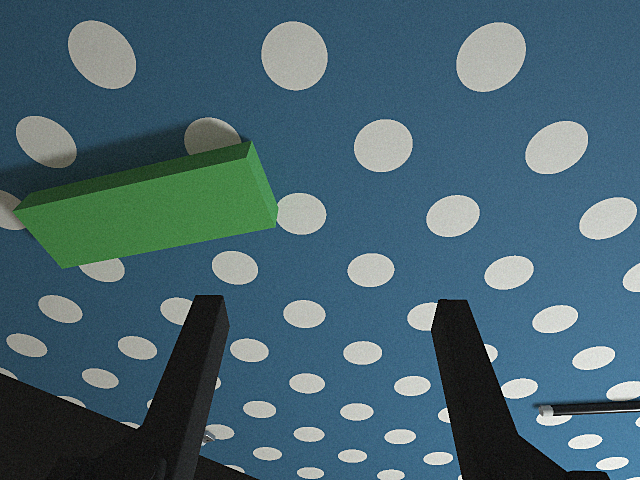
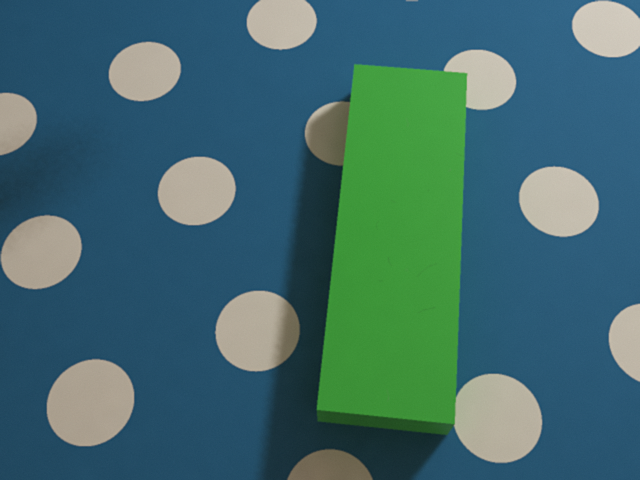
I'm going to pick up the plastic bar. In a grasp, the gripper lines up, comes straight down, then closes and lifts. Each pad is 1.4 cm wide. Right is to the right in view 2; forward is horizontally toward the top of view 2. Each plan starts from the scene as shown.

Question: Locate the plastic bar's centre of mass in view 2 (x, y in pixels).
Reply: (397, 235)

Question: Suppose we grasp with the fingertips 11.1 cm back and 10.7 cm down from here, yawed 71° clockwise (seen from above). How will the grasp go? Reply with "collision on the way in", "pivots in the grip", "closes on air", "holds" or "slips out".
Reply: holds

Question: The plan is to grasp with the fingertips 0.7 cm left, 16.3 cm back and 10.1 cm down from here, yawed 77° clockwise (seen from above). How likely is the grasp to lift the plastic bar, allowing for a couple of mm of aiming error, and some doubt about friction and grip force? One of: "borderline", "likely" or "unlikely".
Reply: likely

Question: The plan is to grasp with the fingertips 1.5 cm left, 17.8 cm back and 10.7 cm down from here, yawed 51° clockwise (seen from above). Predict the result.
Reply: A finger hits the plastic bar on the way in.

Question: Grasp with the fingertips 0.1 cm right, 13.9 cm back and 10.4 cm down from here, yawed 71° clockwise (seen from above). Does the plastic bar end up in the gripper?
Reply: Yes

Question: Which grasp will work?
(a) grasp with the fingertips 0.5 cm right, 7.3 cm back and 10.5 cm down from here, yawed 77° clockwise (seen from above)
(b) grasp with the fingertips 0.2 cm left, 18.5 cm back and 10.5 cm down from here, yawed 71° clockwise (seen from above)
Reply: (a)

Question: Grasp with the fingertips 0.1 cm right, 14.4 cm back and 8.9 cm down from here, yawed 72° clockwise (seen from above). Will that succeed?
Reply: No.

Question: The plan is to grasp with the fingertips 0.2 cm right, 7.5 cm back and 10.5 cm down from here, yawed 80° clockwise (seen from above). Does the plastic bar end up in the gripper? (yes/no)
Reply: yes

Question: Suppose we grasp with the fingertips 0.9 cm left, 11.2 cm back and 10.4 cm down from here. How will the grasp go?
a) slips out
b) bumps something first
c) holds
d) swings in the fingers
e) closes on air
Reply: b
